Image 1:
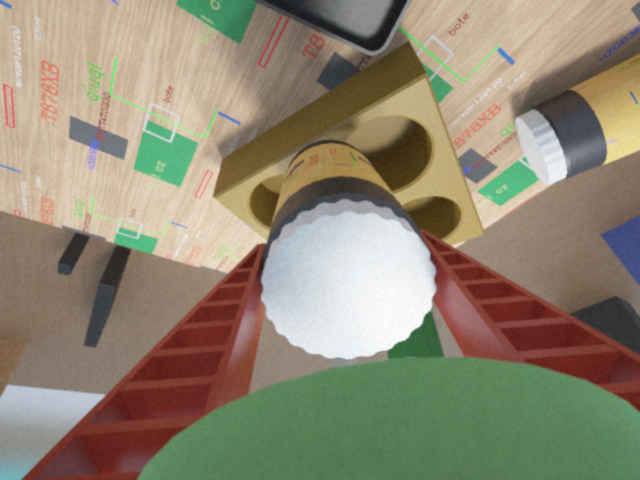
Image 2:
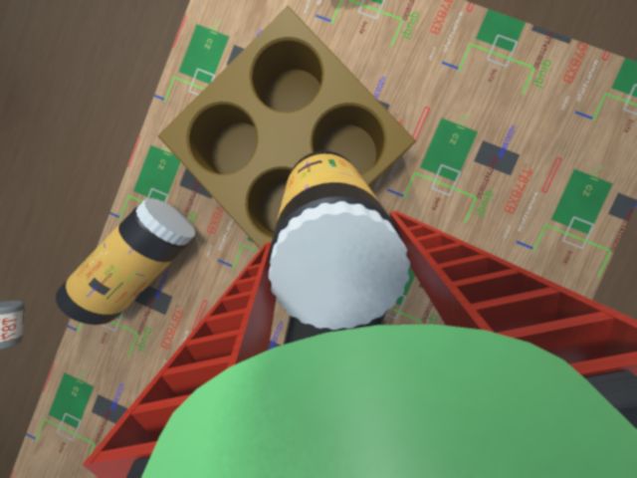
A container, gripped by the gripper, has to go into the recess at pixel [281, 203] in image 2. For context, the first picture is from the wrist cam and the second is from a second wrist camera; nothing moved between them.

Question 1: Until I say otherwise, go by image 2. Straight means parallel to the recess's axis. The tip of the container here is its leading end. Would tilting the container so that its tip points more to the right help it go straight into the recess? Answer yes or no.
yes

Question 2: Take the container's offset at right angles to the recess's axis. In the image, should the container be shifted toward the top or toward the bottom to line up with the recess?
Toward the bottom

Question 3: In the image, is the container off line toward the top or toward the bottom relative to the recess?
Toward the top

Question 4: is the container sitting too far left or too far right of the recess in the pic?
too far right

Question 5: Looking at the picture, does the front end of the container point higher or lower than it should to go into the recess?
higher

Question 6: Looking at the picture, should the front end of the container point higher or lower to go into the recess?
lower

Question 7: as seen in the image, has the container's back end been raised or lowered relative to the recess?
it's been lowered.
